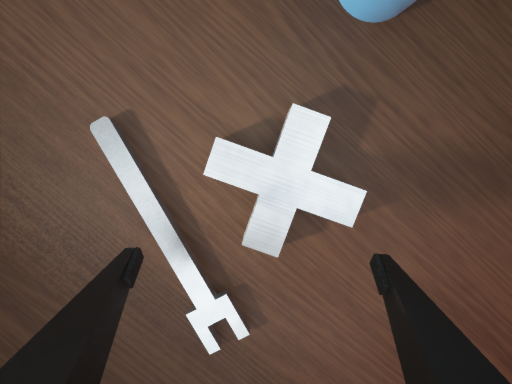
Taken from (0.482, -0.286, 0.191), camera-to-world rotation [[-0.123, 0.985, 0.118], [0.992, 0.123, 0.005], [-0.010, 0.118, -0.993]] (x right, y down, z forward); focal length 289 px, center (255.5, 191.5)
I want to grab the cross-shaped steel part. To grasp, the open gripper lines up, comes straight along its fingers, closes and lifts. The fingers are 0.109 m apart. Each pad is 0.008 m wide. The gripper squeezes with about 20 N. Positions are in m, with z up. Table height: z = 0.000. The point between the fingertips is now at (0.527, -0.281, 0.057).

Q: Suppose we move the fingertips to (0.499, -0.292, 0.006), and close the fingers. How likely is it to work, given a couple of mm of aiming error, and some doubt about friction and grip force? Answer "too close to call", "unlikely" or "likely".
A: unlikely
